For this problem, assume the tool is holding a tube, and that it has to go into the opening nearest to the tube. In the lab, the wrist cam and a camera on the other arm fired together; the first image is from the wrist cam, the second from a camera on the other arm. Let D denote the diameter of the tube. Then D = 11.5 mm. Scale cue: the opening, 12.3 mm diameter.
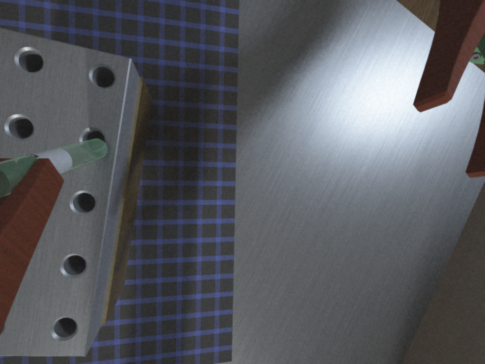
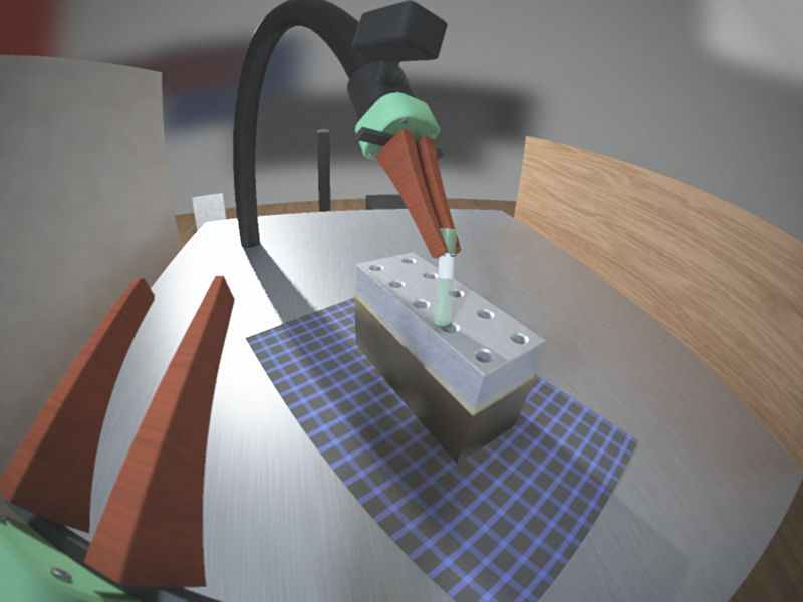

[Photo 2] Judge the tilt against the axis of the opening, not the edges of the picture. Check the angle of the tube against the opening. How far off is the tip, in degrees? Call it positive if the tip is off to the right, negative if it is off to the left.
+4°

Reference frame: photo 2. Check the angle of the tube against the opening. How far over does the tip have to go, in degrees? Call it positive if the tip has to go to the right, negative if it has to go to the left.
-4°

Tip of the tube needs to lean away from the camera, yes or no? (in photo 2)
Yes

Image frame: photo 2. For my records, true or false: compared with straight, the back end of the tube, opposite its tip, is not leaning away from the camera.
False

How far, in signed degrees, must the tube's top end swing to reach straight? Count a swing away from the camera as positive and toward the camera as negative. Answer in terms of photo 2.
-18°

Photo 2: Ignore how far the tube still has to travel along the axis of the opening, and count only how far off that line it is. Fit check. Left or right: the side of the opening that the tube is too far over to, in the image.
Left

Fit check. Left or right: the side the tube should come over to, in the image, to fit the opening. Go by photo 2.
Right
